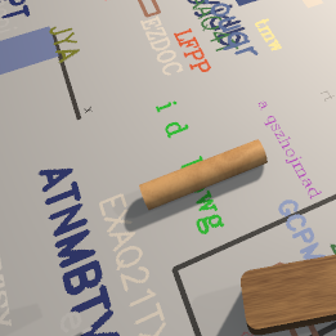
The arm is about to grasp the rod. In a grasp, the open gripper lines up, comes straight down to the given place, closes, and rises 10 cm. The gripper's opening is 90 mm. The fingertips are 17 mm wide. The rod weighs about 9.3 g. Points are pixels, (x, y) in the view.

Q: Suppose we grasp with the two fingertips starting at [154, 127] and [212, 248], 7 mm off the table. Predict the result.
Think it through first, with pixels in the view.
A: Way in: clear.
The fingers overlap it by 9 mm from their tips.
Width at the pads: 16 mm
Once gripped, the pads press on it head-on.
Weight: about 9.3 g
Center of mass: [204, 173], 15 mm horizontally from the middle of where it's gripped
The pads can hold that.
Answer: It's held firmly, and lifts cleanly.
